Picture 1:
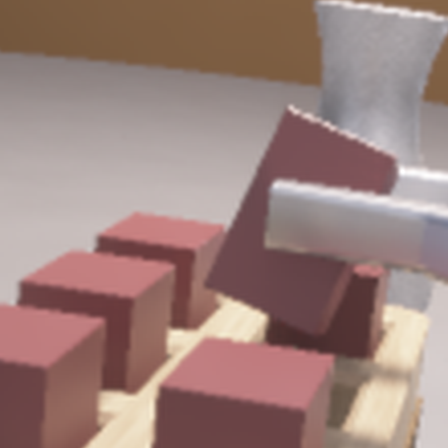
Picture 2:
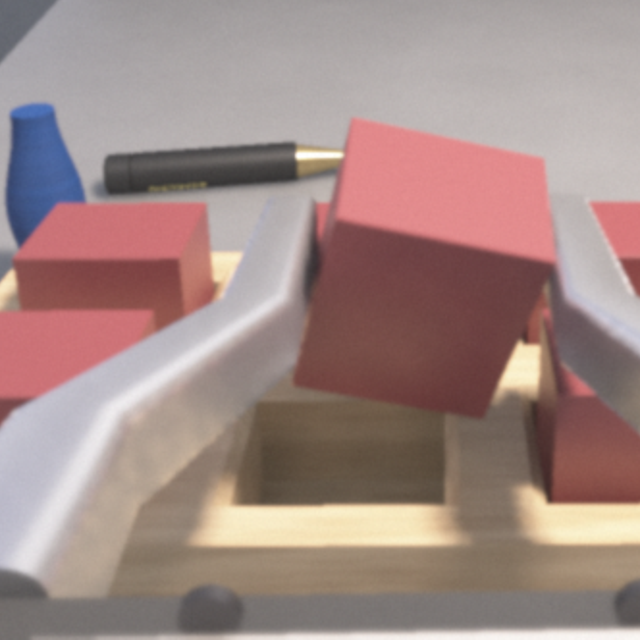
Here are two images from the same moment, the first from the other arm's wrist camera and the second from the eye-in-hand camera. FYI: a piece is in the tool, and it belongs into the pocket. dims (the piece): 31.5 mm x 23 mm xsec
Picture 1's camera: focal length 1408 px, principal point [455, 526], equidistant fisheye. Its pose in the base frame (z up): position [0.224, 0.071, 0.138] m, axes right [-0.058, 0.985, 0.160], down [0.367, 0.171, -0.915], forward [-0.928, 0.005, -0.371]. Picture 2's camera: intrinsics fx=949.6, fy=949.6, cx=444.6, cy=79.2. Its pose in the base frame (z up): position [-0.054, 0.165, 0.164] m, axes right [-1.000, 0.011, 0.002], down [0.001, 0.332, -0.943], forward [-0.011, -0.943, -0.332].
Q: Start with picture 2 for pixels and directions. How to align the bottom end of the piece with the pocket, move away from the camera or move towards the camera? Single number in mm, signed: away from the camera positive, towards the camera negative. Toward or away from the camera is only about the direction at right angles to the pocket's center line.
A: -7.1

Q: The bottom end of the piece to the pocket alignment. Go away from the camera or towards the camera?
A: Towards

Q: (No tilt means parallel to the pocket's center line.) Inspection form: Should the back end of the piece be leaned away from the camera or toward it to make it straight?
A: The back end should be leaned 17° away from the camera.

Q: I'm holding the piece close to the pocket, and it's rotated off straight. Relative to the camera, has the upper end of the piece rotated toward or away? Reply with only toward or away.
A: toward

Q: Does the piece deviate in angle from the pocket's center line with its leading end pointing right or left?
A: Left

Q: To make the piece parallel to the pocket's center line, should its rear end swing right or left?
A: Left
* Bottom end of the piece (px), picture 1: [266, 312]
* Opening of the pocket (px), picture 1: [289, 390]
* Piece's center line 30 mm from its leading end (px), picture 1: [329, 176]
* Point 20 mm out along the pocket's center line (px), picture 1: [302, 291]
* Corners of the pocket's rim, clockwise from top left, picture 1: [244, 358], [363, 377], [341, 426], [208, 404]
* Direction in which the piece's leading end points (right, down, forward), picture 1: [-0.43, 0.90, 0.12]
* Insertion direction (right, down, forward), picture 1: [-0.16, 0.91, 0.37]
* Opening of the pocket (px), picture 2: [345, 440]
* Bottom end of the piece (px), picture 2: [392, 346]
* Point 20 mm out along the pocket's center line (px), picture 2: [340, 337]
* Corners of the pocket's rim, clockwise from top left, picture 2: [256, 391], [445, 390], [447, 495], [228, 497]
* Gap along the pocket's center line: 12.8 mm
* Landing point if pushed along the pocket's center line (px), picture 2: [393, 409]
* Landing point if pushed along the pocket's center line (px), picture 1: [258, 373]

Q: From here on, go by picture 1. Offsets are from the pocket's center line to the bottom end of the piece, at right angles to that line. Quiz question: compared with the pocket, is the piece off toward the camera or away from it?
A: Away from it

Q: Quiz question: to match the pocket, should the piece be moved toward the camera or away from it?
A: Toward it

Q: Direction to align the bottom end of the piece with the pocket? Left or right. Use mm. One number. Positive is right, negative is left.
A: +6.6
